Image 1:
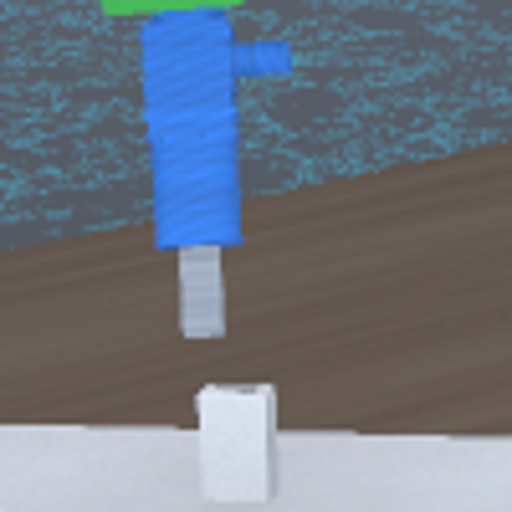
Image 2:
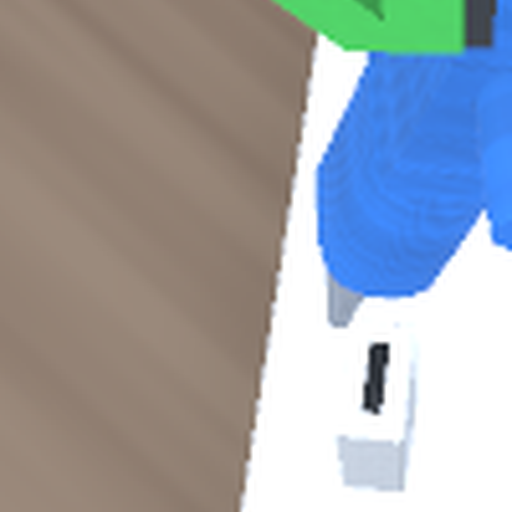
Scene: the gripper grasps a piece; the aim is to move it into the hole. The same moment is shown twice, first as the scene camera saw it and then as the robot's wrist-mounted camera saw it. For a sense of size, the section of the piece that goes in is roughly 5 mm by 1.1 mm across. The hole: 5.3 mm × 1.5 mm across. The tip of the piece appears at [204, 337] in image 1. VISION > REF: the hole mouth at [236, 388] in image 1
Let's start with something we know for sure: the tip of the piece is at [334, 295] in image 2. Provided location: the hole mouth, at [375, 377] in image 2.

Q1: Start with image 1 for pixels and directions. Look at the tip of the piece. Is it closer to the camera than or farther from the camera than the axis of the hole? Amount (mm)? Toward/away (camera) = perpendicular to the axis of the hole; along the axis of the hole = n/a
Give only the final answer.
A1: Closer, 2.0 mm

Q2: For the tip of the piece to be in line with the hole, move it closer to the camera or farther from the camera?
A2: Farther

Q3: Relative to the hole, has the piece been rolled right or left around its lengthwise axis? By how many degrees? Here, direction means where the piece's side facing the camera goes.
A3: Right, 11.5°

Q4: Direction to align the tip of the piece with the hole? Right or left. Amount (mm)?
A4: Right, 3.6 mm

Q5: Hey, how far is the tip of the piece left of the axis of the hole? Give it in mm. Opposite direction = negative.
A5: 3.6

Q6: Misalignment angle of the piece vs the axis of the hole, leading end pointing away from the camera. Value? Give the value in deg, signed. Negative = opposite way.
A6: -17.1

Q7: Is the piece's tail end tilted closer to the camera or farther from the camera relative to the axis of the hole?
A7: Farther
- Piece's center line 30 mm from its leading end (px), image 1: [191, 95]
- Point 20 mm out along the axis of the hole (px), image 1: [228, 232]
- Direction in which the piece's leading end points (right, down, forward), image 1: [0.05, 1.00, -0.06]
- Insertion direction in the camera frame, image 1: [0.04, 0.97, 0.24]
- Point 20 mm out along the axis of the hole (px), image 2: [366, 263]
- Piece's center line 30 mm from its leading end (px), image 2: [478, 47]
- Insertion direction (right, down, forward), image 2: [-0.02, 0.35, 0.94]
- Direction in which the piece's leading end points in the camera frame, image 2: [-0.31, 0.38, 0.87]
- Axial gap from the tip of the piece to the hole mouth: 7.3 mm
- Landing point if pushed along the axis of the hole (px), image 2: [340, 334]
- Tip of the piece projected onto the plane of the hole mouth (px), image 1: [207, 394]

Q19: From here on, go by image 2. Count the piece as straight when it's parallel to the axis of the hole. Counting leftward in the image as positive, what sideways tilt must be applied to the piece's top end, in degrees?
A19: 17.1°

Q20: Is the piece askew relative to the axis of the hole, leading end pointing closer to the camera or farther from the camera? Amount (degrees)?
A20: Closer, 0.9°
